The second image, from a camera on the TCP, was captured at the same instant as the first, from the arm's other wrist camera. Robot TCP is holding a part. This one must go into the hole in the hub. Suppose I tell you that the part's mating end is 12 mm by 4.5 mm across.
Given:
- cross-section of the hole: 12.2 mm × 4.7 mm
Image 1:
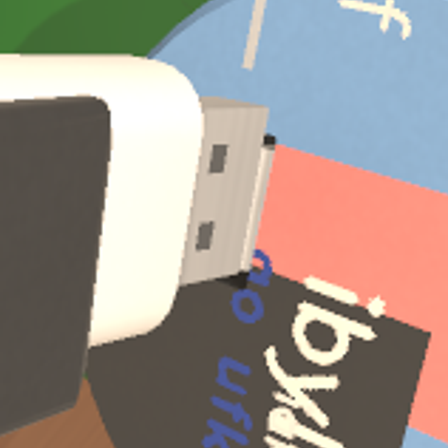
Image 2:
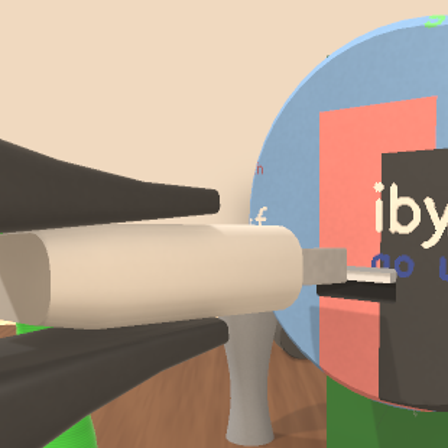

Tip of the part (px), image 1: (228, 185)
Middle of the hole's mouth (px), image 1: (235, 207)
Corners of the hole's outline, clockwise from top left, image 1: (226, 121), (277, 136), (245, 292), (197, 272)
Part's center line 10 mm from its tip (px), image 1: (146, 194)
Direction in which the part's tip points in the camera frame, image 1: [0.71, -0.12, 0.69]
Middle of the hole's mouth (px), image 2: (354, 283)
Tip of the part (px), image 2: (309, 264)
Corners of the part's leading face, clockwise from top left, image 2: (275, 248), (347, 247), (347, 282), (275, 280)
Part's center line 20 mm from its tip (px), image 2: (201, 269)
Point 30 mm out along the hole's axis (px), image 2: (202, 318)
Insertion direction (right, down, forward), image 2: [0.77, -0.14, 0.62]
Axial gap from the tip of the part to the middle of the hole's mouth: 5.8 mm
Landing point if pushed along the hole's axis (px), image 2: (334, 260)
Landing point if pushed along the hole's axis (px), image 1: (277, 178)
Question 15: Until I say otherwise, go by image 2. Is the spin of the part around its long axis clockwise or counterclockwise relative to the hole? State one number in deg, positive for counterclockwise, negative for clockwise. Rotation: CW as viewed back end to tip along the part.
3
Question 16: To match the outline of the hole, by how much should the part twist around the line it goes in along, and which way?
Clockwise, 3°.
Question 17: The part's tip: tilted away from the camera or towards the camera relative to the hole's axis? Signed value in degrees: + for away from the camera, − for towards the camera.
-2
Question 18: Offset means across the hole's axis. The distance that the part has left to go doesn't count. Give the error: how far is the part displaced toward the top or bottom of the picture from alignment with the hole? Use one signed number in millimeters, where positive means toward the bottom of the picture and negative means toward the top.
-3.7 mm
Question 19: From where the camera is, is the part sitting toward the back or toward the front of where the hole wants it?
back
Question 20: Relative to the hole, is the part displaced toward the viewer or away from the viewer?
Away from the viewer
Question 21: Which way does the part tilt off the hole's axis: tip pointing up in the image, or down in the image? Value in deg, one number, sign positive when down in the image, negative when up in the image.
5
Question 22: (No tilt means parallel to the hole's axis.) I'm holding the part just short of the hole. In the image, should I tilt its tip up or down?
Up
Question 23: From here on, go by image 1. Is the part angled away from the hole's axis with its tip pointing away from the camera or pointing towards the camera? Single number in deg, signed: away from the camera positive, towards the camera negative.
5
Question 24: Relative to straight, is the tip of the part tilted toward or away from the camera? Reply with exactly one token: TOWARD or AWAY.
AWAY
